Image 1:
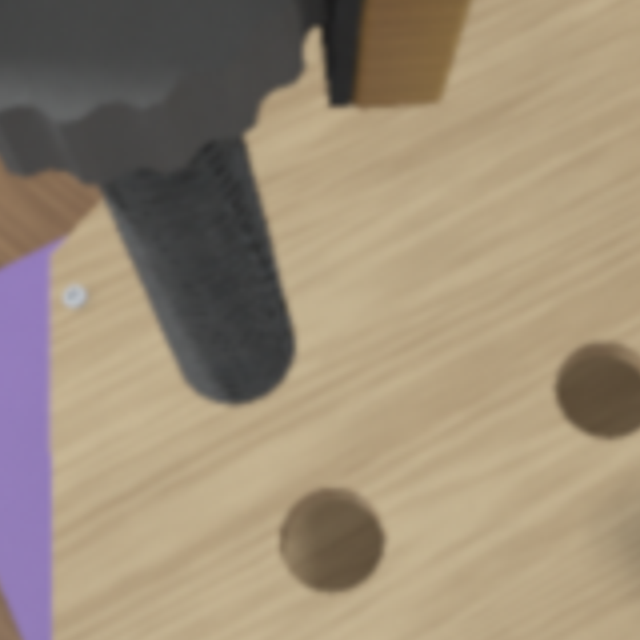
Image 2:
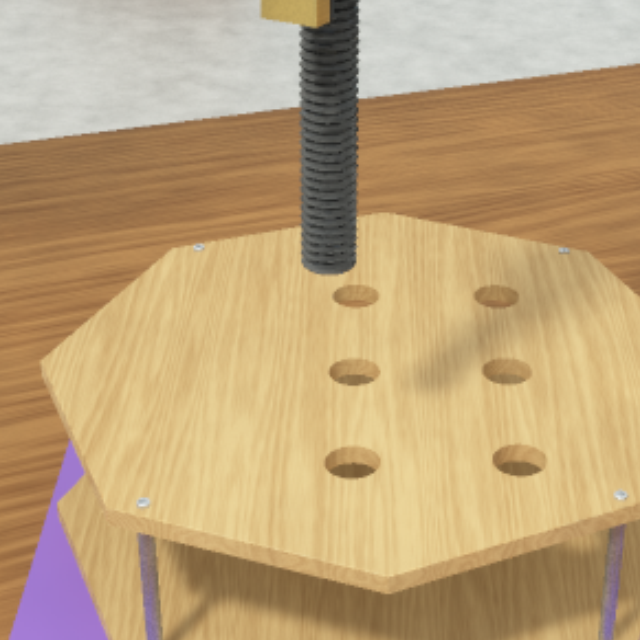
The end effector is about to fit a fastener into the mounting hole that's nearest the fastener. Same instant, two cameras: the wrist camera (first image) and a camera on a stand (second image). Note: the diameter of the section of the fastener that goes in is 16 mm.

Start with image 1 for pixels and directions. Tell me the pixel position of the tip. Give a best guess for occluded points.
(237, 349)
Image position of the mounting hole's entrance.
(332, 539)
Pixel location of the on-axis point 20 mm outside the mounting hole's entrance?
(322, 502)
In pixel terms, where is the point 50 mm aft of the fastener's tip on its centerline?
(176, 174)
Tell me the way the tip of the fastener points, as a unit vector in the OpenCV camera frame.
[0.09, 0.50, 0.86]
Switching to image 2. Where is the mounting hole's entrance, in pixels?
(352, 462)
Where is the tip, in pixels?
(328, 263)
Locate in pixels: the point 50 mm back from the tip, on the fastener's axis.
(329, 101)
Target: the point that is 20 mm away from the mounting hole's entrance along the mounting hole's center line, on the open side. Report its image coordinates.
(352, 409)
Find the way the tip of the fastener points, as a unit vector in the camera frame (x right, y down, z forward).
[-0.09, 0.87, 0.48]
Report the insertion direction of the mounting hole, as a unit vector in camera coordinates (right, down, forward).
[-0.08, 0.88, 0.47]
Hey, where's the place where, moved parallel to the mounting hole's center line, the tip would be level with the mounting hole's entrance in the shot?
(330, 470)
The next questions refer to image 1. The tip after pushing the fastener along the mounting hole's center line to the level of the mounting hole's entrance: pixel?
(291, 516)
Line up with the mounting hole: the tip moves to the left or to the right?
Right
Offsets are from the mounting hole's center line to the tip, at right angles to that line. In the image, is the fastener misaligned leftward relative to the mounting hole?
Yes
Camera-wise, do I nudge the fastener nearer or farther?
nearer
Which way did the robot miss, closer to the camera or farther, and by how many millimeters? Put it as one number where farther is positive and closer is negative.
+5.7 mm
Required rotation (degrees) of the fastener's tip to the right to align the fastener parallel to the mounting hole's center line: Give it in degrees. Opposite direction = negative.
0
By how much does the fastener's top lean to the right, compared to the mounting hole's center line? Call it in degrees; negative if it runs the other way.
0
